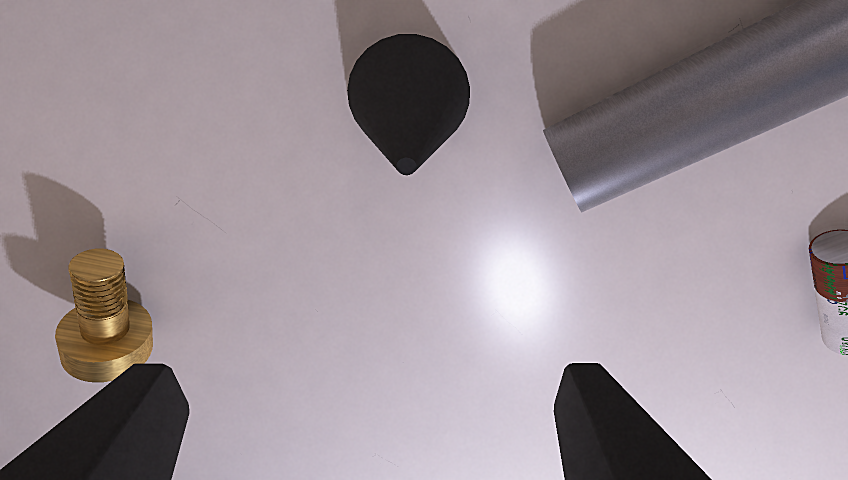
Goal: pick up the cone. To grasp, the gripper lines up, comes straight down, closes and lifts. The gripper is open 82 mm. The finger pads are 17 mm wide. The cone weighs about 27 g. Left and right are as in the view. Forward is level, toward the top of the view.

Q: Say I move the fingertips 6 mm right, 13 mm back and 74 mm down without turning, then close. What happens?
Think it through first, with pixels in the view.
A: Open fingertips: (287, 225) and (524, 225)
Their height above the table: 37 mm
Way in: clear.
Between the pads: nothing. They close 14 mm to the side of it.
Answer: The fingers miss it, and close on air.

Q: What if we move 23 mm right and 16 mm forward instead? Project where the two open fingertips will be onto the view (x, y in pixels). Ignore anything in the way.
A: (273, 336) and (689, 336)

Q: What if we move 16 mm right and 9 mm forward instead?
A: (247, 362) and (645, 361)

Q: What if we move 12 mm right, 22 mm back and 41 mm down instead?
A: (290, 314) and (556, 314)

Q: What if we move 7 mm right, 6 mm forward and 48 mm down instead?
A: (259, 227) and (549, 228)
